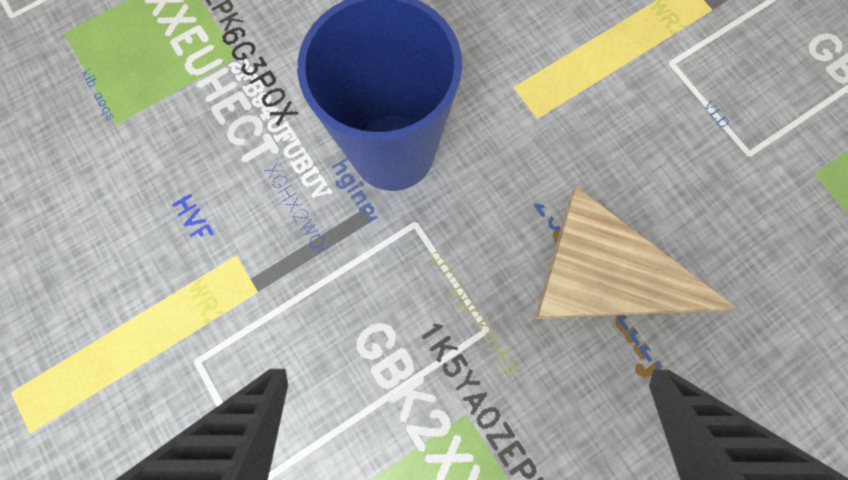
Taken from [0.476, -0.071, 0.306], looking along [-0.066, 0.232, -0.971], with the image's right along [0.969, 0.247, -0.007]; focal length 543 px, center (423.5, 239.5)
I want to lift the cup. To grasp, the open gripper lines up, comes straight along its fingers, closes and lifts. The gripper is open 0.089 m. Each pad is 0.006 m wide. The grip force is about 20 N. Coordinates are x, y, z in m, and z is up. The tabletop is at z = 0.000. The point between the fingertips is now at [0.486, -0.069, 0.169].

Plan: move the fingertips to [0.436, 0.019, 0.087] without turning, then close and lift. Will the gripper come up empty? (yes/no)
yes
